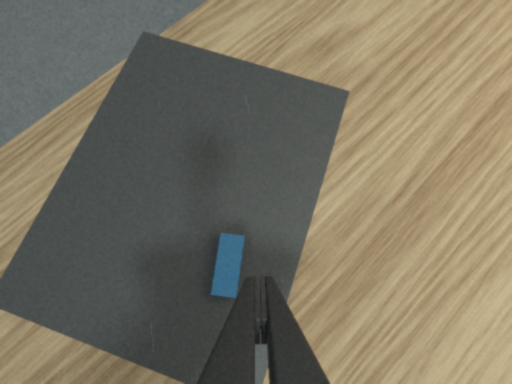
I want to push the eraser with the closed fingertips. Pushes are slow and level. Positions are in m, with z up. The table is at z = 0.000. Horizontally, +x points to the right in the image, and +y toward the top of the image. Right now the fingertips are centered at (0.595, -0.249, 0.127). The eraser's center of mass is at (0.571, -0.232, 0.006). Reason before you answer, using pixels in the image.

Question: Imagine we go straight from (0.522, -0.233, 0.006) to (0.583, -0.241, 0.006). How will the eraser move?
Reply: Center of mass: (228, 264)
Path: (171, 266) to (243, 276)
Looking along the push, its line passes 0.008 m right of the center of mass.
Pushing on the right turns it counterclockwise.
Answer: It slides, and turns counterclockwise by about 55° (seen from above).
